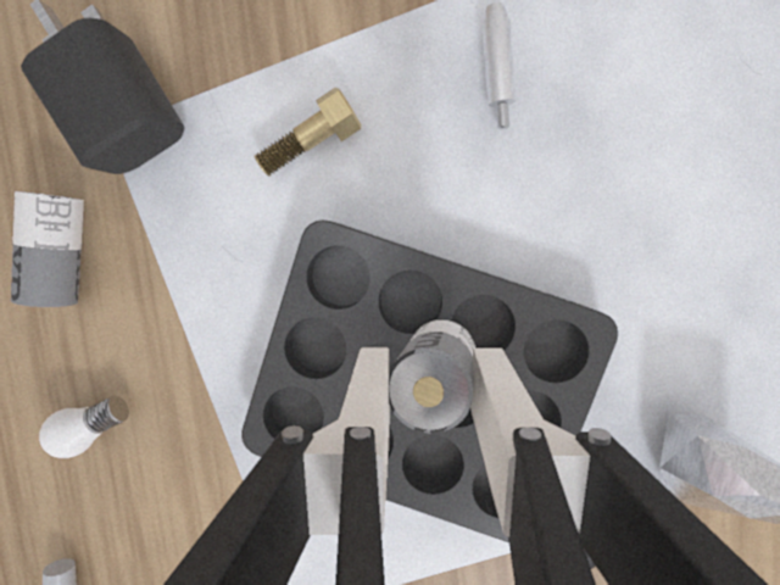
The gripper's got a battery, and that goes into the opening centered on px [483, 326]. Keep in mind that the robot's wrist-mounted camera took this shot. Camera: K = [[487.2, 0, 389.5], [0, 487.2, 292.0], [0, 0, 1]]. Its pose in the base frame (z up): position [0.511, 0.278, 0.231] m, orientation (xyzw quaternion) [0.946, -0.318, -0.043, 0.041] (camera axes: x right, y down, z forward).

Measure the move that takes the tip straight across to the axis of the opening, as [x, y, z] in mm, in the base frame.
[18.9, -5.6, 0.0]

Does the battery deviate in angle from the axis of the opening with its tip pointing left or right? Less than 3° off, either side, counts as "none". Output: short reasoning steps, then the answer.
Tip at (442, 352)
50 mm back along its center line: (428, 391)
If it were straight, that would be at (451, 391)
The difference has a component of 22.6 px left
At about 3.42 px/mm, that's 22.6 / 3.42 = 6.6 mm
Its tail end leans asin(6.6 / 50) = 8° that way, so its tip points right
Final answer: Right

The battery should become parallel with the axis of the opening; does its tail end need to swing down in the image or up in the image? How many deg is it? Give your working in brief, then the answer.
Tip at (442, 352)
50 mm back along its center line: (428, 391)
If it were straight, that would be at (451, 391)
The difference has a component of 0.6 px down in the image
At about 3.31 px/mm, that's 0.6 / 3.31 = 0.2 mm
Its tail end leans asin(0.2 / 50) = 0° that way
Final answer: 0°

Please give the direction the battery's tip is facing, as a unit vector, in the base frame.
[0.11, -0.08, -0.99]

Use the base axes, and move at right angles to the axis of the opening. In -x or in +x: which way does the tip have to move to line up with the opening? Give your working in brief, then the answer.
Move right ≈ 18.5 mm, along [0.80, -0.61, 0.00]
Move down in the image ≈ -7.0 mm, along [-0.61, -0.80, 0.00]
x: 18.5 × 0.8 + -7.0 × -0.61 = 19.1 mm
Final answer: +x

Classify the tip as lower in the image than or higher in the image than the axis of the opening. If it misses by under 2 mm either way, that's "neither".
Lower

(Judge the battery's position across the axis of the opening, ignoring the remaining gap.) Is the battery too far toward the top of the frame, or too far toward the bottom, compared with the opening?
Too far toward the bottom

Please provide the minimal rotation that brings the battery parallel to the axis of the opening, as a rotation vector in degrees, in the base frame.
[4, 6, 0]

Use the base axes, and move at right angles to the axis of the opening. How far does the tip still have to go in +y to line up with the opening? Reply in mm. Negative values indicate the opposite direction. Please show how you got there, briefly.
Move right ≈ 18.5 mm, along [0.80, -0.61, 0.00]
Move down in the image ≈ -7.0 mm, along [-0.61, -0.80, 0.00]
y: 18.5 × -0.61 + -7.0 × -0.8 = -5.7 mm
Final answer: -5.7
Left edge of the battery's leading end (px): (409, 351)
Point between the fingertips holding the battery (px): (430, 378)
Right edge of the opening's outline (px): (515, 327)
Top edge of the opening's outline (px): (483, 294)
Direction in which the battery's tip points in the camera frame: [0.19, -0.11, 0.98]

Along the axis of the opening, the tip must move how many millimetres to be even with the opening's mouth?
Hard to tell from nearly end-on: about 15 to 38 mm. A side view would settle it.
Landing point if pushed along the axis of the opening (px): (439, 342)
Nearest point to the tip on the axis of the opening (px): (489, 335)
